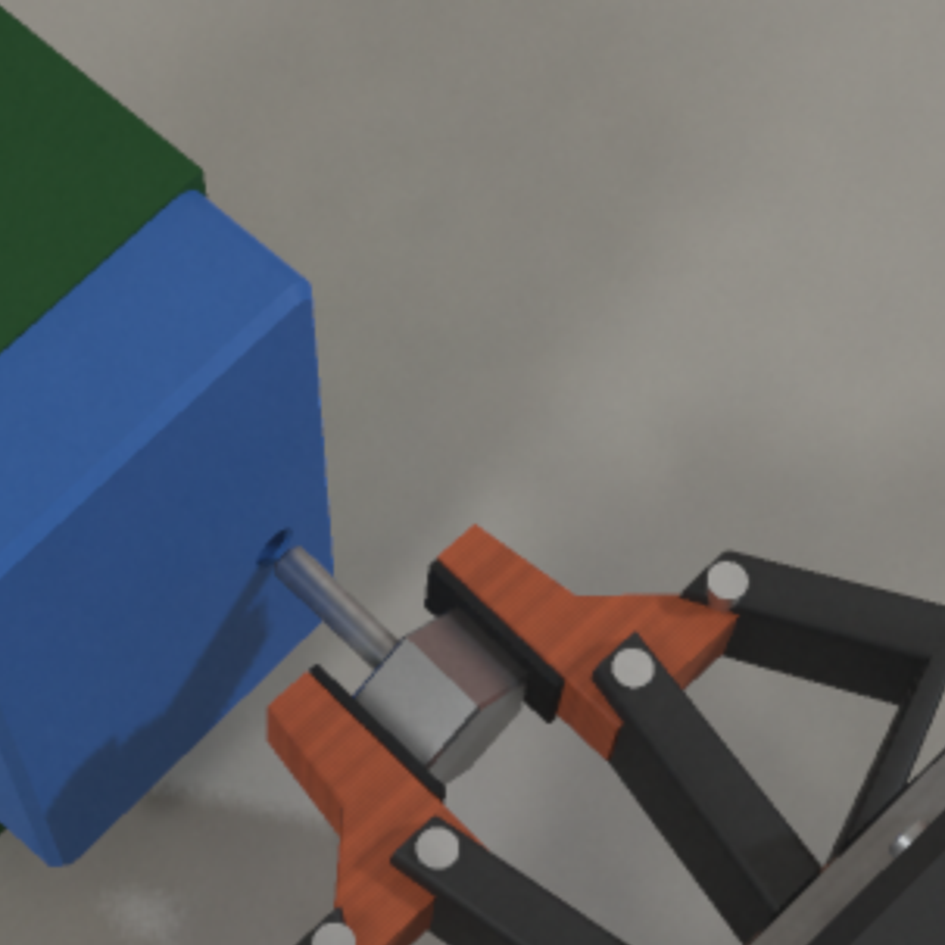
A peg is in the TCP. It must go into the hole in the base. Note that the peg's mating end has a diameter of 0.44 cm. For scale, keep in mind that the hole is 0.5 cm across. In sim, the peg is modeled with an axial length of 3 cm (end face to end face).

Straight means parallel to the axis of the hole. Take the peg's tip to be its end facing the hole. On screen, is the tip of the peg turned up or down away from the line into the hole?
up
